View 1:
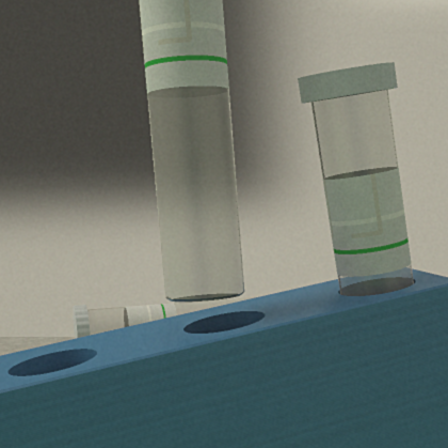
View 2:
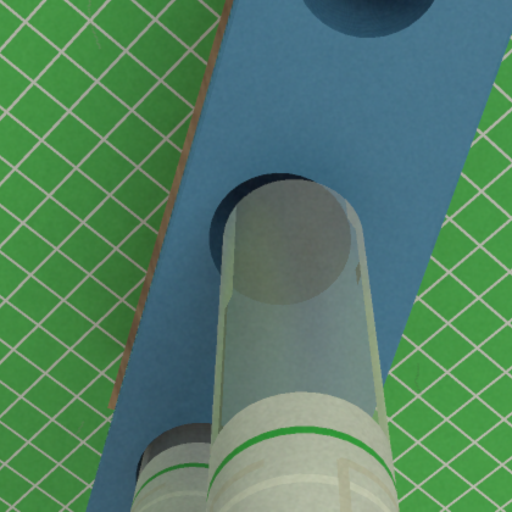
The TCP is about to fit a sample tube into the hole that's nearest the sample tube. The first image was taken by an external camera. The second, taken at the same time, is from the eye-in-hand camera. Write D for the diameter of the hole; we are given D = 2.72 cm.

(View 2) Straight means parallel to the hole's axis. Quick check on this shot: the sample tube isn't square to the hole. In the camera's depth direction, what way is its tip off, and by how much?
Toward the camera, 8°

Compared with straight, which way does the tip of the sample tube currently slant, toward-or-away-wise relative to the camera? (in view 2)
Toward the camera

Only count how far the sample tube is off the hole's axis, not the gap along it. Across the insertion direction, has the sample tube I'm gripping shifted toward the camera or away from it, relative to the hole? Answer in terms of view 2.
It has shifted toward the camera.

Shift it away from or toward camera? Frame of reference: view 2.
Away

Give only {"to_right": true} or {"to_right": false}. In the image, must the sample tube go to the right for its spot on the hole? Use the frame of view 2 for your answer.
{"to_right": false}

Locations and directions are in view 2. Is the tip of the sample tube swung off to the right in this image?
No.

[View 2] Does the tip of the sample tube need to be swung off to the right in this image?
Yes.
